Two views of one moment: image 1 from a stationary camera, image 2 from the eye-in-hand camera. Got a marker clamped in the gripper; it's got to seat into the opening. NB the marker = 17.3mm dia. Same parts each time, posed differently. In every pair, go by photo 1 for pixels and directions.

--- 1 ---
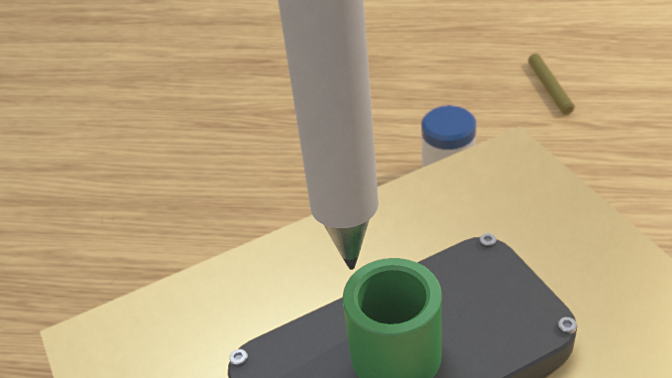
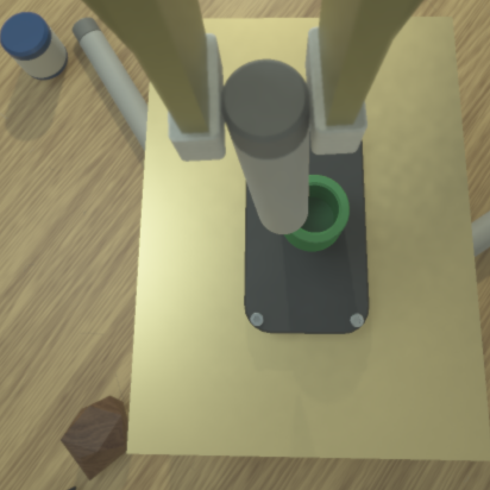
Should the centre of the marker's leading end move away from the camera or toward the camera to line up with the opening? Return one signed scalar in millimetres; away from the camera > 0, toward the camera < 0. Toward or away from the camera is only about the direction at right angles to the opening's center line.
-8.2

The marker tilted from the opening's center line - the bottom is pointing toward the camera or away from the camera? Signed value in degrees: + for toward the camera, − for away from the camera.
3

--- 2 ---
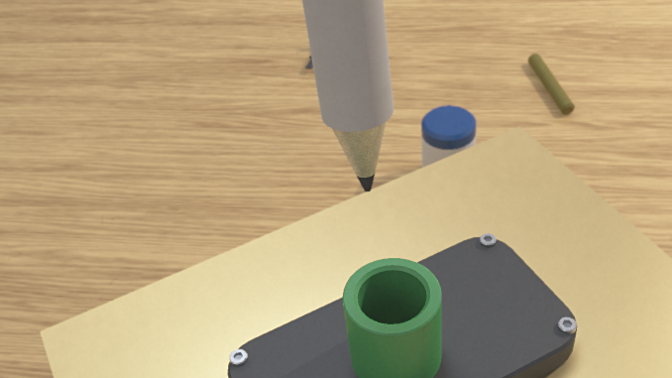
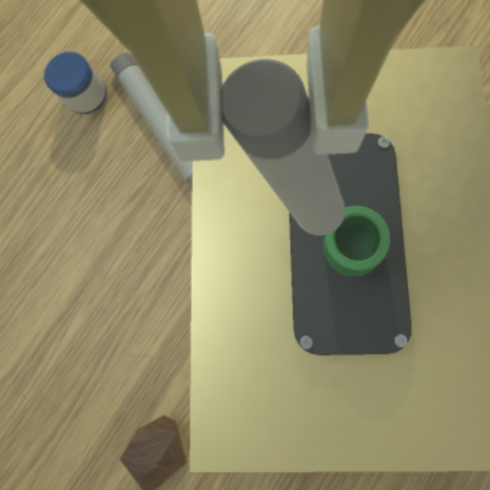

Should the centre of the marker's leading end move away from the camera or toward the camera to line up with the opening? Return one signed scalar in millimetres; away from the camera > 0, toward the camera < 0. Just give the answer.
-13.2

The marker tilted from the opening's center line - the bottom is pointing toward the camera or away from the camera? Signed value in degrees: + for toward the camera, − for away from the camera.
7

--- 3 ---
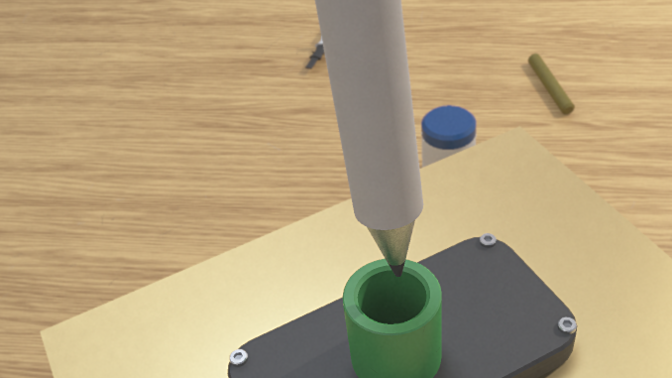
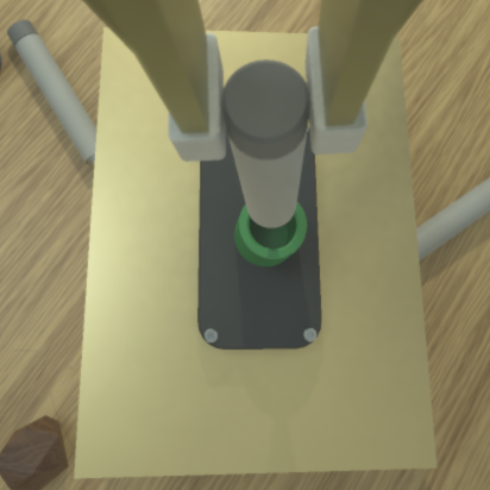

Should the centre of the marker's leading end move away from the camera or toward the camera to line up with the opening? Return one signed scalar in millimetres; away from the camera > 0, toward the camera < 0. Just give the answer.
-2.3

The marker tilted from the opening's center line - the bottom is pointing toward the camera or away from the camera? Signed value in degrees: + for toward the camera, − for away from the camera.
6
